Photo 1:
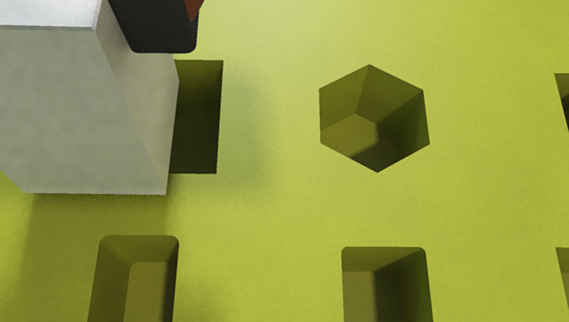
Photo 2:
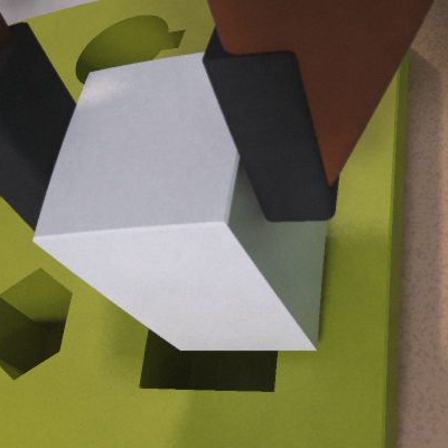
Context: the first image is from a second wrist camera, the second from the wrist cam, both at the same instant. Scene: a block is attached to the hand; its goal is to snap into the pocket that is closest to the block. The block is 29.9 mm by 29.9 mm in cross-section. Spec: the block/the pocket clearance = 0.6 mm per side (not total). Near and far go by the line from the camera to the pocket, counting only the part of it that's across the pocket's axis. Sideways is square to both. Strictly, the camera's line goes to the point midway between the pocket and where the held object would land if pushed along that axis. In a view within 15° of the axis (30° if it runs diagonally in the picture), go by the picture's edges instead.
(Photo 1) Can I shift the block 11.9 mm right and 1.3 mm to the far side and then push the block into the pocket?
Not yet. Tilt the block's top 2° left and 2° to the near side, pivoting on its lower end. Then make that move, and push it straight in.
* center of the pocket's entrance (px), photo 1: (155, 113)
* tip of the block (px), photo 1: (106, 133)
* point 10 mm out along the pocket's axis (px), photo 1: (145, 91)
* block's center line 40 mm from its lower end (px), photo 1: (38, 8)
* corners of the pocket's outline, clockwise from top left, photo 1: (99, 58), (223, 60), (216, 174), (78, 172)
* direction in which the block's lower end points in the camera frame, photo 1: [-0.04, 0.46, 0.89]
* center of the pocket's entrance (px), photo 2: (212, 320)
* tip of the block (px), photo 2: (253, 282)
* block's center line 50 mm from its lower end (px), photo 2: (152, 145)
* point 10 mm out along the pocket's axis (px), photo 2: (196, 301)
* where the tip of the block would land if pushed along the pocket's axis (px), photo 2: (257, 289)
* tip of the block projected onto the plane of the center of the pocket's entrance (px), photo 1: (110, 140)
